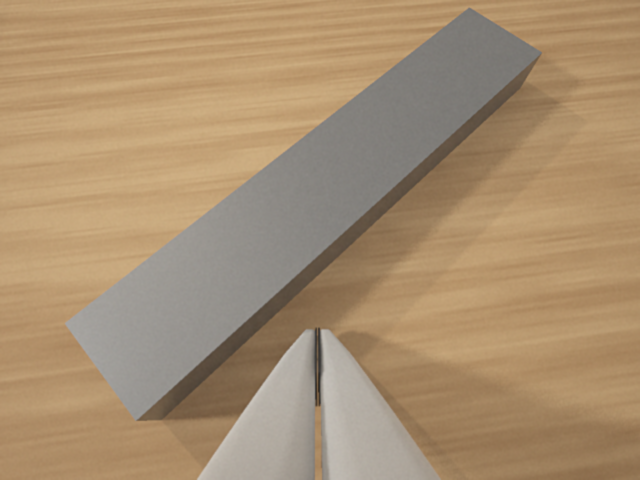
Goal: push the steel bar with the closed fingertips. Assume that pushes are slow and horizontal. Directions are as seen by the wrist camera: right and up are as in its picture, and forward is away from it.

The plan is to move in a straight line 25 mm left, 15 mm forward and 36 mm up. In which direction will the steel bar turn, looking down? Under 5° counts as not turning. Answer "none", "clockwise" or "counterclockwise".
clockwise
